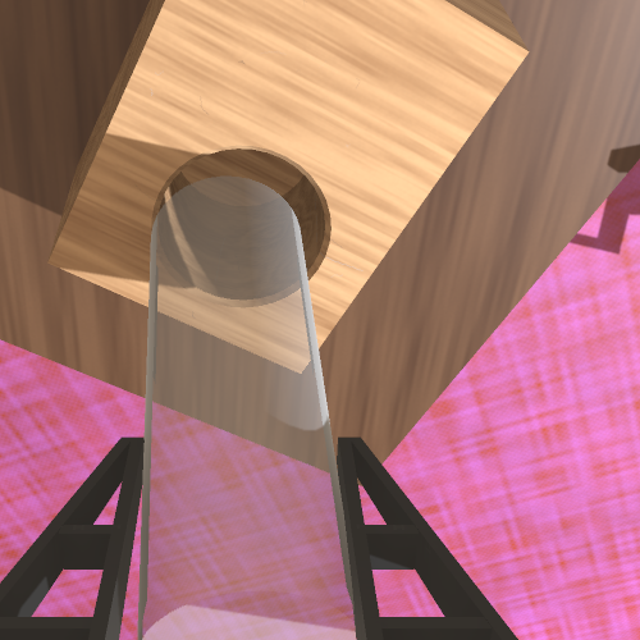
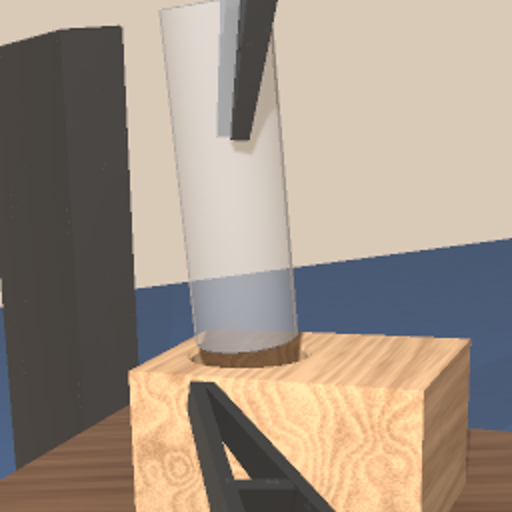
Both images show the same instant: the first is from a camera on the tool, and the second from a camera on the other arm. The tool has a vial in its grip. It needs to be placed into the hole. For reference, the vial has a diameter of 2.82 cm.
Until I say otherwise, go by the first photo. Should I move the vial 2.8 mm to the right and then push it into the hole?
No. Swing the vial's rear end 3° to the left and 4° nearer to the camera, pivoting on its tip. Then make that move, and push it straight in.

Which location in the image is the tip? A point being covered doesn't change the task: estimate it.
[226, 240]

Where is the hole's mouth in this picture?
[241, 231]

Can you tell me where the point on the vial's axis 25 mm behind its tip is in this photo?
[231, 324]

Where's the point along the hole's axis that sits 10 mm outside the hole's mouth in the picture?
[240, 258]

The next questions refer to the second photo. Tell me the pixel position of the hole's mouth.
[248, 353]

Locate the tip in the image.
[246, 340]

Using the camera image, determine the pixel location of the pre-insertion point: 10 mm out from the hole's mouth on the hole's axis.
[248, 318]

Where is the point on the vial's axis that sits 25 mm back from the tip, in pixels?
[238, 253]

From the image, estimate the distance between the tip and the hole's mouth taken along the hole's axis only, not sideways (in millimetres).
3.1

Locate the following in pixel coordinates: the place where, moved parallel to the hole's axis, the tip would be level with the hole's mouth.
[246, 351]

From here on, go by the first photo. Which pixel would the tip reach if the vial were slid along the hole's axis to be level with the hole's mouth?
[226, 232]
